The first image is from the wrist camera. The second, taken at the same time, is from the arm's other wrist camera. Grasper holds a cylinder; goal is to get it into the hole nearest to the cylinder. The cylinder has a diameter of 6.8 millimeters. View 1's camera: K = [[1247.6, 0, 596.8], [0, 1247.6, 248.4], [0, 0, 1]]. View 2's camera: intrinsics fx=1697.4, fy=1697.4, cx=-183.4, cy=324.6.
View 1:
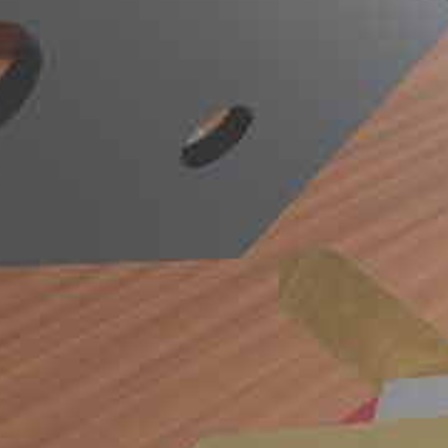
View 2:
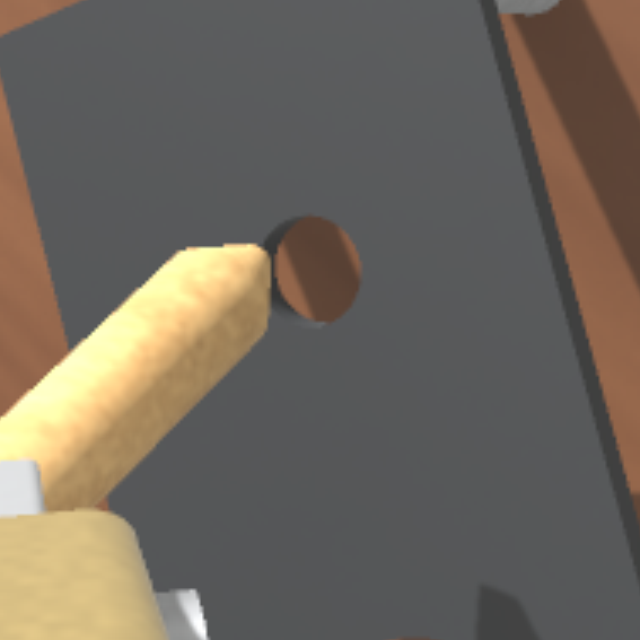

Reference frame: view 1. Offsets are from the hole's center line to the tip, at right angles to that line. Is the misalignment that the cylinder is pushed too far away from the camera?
Yes

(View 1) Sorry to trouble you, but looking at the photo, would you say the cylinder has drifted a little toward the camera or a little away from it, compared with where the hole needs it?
away

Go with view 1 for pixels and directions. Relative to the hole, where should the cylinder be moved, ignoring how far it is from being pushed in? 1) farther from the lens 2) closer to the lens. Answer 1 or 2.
2

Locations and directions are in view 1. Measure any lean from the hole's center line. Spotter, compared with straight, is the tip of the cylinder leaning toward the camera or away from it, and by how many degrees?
Away from the camera, 29°

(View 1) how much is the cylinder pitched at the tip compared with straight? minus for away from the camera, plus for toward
-29°

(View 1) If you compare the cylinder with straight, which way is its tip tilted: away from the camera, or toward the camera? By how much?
Away from the camera, 29 degrees

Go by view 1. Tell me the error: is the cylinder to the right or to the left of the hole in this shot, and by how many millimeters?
To the left, 2.6 millimeters

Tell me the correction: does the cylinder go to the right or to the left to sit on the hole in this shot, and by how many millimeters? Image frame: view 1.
To the right, 2.6 millimeters

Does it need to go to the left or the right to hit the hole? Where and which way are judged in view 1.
right
